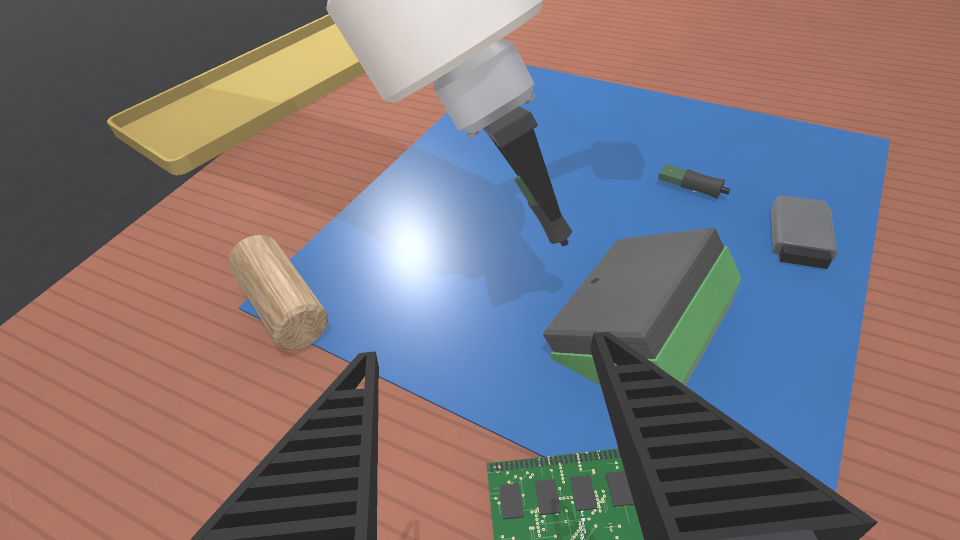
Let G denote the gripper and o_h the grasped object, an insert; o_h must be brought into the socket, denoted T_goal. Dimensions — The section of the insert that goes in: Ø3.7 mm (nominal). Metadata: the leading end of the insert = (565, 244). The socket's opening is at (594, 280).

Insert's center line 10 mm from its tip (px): (555, 227)
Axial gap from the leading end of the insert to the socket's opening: 23.4 mm
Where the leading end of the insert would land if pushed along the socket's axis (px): (587, 283)
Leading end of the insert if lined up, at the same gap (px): (572, 240)
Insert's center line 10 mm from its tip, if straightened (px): (555, 226)
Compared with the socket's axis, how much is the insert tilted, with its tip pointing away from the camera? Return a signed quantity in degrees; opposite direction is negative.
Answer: 4
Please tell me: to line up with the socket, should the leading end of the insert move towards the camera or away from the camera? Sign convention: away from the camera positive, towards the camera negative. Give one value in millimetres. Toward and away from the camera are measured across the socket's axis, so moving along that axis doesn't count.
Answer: -0.9
